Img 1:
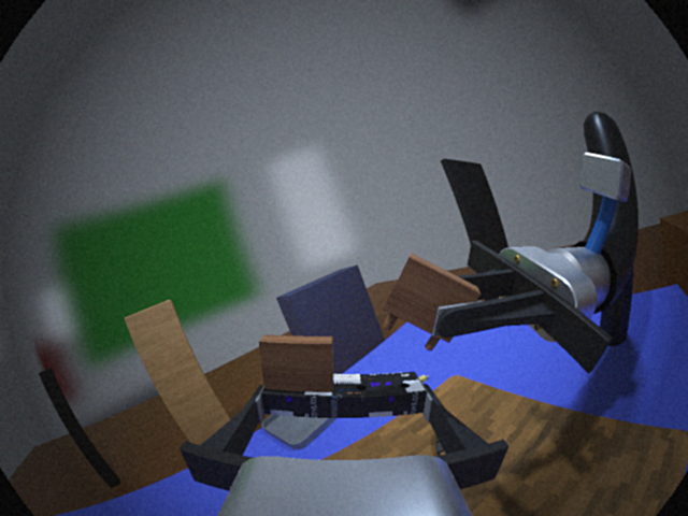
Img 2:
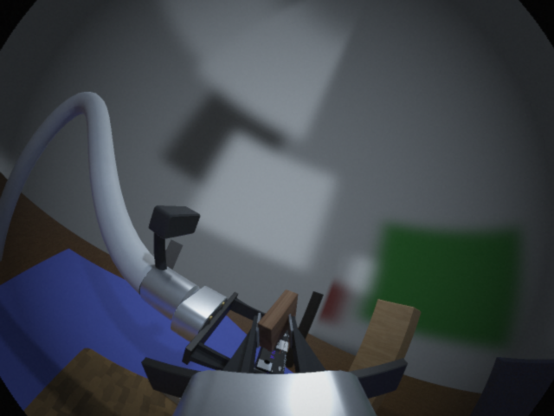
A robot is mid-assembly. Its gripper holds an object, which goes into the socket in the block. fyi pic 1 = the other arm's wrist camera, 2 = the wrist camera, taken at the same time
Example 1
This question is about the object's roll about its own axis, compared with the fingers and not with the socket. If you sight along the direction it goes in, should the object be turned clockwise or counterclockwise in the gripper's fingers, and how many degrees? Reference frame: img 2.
Counterclockwise, 30 degrees

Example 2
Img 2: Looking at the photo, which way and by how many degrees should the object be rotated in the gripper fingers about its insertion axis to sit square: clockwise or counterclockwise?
counterclockwise, 30°

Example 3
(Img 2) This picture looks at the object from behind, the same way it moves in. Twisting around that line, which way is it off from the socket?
Clockwise.

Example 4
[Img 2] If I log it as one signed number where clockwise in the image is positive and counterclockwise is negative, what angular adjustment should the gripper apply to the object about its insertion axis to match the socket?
-19°

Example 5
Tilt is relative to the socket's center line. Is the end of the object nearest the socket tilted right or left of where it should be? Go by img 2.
right

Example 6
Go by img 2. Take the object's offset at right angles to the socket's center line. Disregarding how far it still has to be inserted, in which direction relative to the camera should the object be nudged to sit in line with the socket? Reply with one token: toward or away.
away

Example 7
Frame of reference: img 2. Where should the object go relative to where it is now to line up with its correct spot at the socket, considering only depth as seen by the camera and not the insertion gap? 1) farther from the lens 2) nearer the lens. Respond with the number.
1

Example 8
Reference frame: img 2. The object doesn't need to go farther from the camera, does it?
Yes, it does.

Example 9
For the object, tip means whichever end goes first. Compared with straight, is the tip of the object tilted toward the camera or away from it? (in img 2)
The tip is tilted 24° away from the camera.
